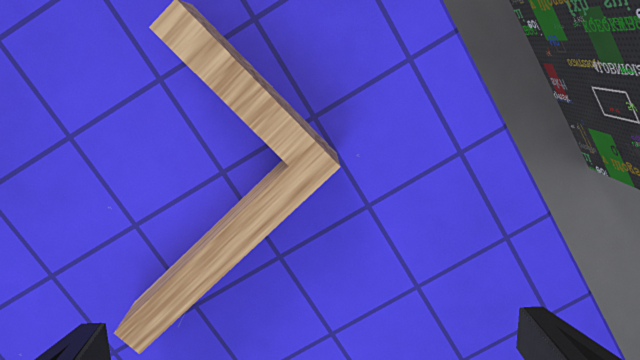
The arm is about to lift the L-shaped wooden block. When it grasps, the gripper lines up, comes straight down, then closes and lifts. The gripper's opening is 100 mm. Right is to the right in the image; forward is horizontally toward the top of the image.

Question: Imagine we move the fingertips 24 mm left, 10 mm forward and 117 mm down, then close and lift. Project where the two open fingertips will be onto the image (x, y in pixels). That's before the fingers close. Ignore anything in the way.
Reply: (149, 182) and (367, 175)

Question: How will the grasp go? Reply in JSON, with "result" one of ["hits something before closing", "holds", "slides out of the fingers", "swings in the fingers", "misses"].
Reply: {"result": "holds"}
